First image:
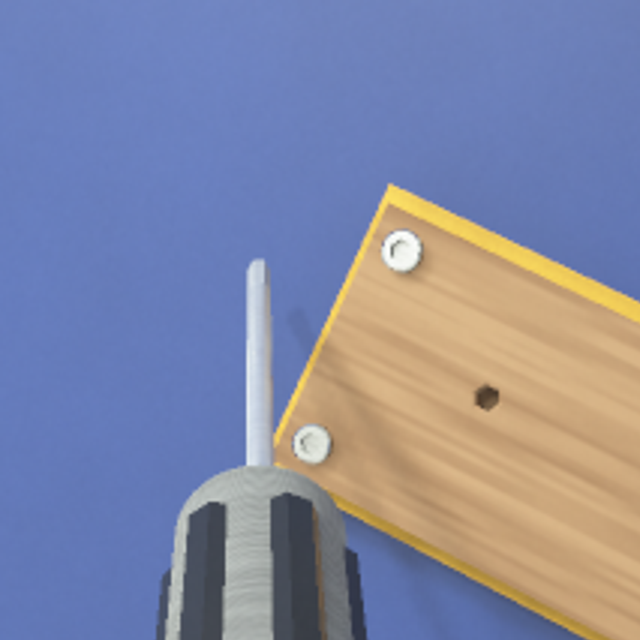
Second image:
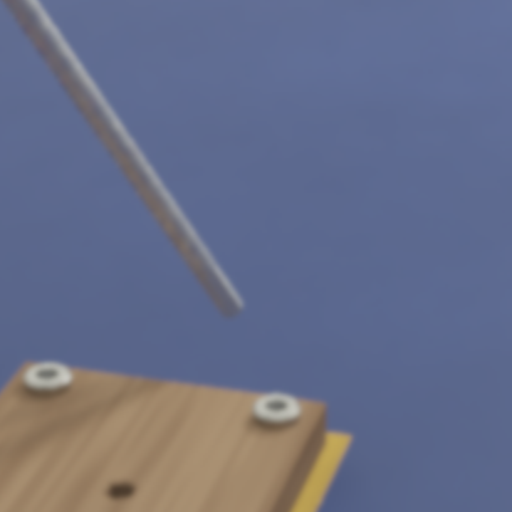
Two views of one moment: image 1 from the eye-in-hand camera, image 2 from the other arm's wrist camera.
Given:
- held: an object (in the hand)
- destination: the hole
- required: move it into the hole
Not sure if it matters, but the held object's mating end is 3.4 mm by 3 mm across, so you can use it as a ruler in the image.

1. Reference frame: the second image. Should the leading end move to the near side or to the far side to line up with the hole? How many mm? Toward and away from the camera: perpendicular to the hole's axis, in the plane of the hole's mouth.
37 mm to the near side

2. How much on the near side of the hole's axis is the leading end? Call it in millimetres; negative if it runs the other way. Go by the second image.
-37

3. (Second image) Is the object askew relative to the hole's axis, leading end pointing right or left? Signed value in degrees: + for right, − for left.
24

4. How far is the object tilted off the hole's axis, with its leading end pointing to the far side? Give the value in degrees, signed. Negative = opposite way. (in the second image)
21

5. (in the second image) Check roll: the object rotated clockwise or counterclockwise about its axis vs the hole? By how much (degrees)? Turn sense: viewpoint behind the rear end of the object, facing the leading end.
Can't tell exactly from this view: probably between 18° counterclockwise and 50° counterclockwise. A closer look or another angle would help.

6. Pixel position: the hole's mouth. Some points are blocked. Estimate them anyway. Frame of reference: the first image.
(486, 398)

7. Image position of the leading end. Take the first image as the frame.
(258, 269)

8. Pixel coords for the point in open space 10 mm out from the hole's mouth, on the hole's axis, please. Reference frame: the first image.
(475, 397)

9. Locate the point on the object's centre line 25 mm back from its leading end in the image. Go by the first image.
(259, 332)

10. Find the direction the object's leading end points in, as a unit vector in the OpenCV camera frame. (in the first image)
[-0.03, -0.58, 0.81]

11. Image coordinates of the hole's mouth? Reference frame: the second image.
(119, 489)

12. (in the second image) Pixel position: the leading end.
(233, 310)

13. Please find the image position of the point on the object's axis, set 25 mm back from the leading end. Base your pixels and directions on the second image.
(157, 200)

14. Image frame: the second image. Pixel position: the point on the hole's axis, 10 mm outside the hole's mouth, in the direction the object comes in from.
(116, 421)

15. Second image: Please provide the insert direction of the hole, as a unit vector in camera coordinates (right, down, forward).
[-0.04, 0.90, 0.44]

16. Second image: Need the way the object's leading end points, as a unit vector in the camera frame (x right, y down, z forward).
[0.32, 0.60, 0.73]

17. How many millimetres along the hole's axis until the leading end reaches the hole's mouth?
5 mm

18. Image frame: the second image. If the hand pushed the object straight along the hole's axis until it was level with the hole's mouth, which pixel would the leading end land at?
(233, 343)

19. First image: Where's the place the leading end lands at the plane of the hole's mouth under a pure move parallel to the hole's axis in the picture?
(269, 272)

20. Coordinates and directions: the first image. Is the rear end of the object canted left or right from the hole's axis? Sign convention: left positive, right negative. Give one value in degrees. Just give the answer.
-17
